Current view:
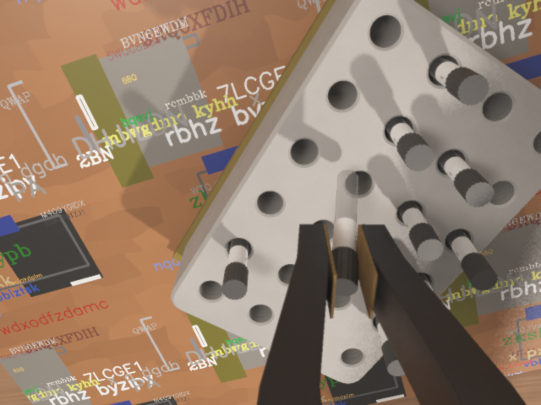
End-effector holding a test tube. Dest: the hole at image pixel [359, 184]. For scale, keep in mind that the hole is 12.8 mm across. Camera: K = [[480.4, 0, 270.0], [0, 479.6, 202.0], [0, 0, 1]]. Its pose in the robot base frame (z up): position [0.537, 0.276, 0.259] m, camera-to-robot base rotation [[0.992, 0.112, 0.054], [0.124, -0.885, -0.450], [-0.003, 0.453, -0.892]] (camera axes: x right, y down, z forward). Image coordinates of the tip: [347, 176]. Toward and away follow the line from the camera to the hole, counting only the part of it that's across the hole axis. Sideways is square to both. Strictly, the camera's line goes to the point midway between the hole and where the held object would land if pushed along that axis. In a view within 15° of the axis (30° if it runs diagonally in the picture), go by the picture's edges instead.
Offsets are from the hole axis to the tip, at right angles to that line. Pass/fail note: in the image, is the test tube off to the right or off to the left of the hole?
Off to the left
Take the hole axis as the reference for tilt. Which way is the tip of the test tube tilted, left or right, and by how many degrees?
Right, 15 degrees
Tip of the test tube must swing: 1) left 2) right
1
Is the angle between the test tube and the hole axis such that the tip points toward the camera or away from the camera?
toward
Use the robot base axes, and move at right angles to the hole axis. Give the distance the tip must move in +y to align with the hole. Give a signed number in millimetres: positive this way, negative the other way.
-7.5
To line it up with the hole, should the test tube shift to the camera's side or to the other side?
the other side
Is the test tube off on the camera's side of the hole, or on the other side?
the camera's side
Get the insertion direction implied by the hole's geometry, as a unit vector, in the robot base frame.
[0.00, 0.00, -1.00]
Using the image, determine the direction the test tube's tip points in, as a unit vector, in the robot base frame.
[0.10, 0.35, -0.93]
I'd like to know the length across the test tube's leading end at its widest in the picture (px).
18 px
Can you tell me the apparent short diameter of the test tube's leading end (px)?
13 px
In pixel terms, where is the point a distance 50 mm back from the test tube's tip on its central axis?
[343, 267]
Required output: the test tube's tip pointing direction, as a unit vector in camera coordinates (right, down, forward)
[0.14, -0.72, 0.68]
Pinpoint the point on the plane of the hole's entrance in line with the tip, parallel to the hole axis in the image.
[344, 167]
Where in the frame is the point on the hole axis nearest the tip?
[362, 193]
